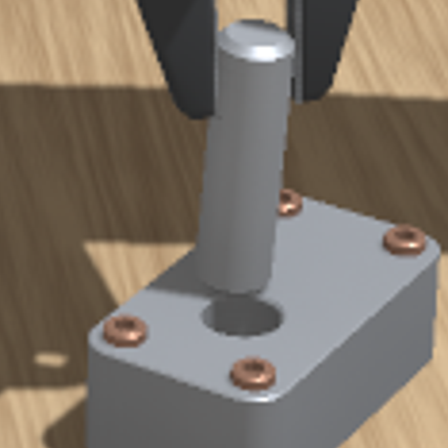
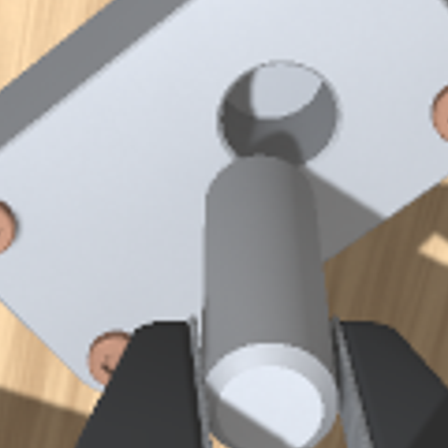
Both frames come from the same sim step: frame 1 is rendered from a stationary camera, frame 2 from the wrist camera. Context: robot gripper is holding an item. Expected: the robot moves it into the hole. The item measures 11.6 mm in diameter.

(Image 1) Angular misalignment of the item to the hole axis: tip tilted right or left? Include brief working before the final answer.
Tip at [232, 280]
30 mm back along its center line: [249, 104]
If it were straight, that would be at [238, 102]
The difference has a component of 10.8 px right
At about 6.82 px/mm, that's 10.8 / 6.82 = 1.6 mm
Its rear end leans asin(1.6 / 30) = 3° that way, so its tip points left
=> left

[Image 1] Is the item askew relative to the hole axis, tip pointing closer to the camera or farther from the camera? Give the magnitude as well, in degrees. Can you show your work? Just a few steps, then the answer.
Tip at [232, 280]
30 mm back along its center line: [249, 104]
If it were straight, that would be at [238, 102]
The difference has a component of 1.5 px closer to the camera
At about 3.13 px/mm, that's 1.5 / 3.13 = 0.5 mm
Its rear end leans asin(0.5 / 30) = 1° that way, so its tip points farther from the camera
=> farther, 1°

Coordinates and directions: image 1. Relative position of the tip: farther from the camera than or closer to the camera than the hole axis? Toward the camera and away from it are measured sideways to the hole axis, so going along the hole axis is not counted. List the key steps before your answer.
Image 1: tip at [232, 280], hole at [242, 314]
Image 2: tip at [259, 200], hole at [279, 119]
Let g be the gap along the axis, d the offset away from image 1's camera, and s the offset to the right in image 1
s ≈ -1.6 mm
In image 1 it looks 5.0 mm out along the axis: 0.86 g + 0.51 d = 5.0
In image 2 it looks -3.5 mm across the axis (right is positive): -0.53 d - 0.85 s = -3.5
Solving: g = 0.4 mm, d = 9.2 mm
=> farther

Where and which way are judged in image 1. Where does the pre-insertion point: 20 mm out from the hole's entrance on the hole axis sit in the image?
[246, 195]

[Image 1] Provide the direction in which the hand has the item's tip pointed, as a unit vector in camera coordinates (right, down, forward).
[-0.06, 0.86, 0.50]

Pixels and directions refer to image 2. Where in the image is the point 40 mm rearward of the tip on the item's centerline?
[269, 400]

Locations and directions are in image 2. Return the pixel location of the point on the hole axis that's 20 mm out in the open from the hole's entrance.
[295, 208]

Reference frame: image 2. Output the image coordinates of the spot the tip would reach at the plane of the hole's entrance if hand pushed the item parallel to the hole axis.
[259, 198]

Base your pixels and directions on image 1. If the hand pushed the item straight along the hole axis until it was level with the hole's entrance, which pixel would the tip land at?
[232, 283]

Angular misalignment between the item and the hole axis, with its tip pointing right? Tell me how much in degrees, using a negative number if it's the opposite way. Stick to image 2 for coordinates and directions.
2

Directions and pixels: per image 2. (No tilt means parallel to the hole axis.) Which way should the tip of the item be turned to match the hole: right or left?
Left

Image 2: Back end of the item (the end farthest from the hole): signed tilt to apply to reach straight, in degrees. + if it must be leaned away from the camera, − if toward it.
2°

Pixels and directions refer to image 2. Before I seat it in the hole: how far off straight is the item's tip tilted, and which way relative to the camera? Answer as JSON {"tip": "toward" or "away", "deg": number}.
{"tip": "away", "deg": 2}
